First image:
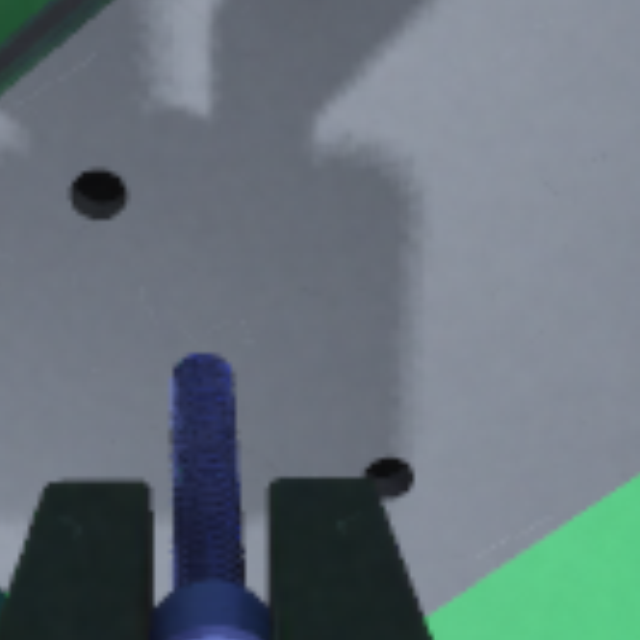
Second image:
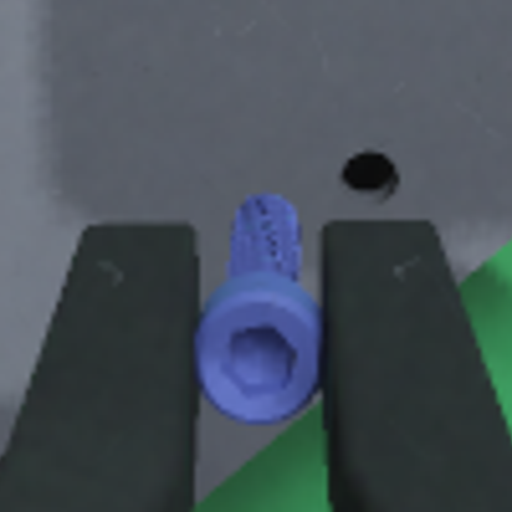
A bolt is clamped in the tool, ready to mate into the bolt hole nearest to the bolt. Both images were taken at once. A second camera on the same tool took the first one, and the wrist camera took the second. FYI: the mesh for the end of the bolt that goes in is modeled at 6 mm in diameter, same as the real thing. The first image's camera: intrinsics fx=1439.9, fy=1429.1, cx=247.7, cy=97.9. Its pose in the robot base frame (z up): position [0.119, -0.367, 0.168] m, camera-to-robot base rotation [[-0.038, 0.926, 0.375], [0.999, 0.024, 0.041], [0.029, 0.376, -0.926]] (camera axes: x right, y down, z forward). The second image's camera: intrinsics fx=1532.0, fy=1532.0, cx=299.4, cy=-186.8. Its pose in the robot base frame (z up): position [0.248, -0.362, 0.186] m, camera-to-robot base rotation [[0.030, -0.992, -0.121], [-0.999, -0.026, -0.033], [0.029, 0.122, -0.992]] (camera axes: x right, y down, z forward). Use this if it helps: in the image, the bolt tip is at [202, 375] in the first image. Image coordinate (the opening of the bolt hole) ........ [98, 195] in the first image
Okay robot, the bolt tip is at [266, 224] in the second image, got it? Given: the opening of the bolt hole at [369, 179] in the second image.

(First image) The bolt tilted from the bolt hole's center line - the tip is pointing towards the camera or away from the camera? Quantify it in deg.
7° towards
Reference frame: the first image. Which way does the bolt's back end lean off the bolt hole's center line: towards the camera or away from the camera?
Away
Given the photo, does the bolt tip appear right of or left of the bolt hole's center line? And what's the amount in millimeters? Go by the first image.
11.9 mm right
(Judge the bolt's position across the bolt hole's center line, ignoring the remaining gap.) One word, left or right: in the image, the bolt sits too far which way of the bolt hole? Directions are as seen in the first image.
right
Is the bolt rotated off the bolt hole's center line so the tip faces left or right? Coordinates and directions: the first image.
Left
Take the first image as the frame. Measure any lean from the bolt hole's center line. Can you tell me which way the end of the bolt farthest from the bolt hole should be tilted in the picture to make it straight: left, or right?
Left
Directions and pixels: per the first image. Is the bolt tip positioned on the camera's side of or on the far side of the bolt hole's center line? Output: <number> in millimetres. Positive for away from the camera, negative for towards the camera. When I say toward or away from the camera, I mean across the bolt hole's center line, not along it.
+5.0
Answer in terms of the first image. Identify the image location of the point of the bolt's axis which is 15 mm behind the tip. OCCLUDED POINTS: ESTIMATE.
[206, 489]
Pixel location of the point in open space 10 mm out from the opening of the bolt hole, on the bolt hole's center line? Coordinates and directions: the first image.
[92, 237]
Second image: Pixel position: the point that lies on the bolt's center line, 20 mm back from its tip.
[262, 294]
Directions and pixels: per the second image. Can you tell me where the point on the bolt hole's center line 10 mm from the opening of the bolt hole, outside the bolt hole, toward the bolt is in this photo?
[376, 214]
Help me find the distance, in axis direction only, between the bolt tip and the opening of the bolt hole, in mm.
27.1
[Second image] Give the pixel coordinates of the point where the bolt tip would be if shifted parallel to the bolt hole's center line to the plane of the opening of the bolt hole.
[264, 127]
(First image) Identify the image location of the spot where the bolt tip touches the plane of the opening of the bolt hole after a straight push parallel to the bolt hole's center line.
[202, 242]
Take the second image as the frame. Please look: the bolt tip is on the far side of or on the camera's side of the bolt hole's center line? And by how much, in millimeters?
7.2 mm to the camera's side
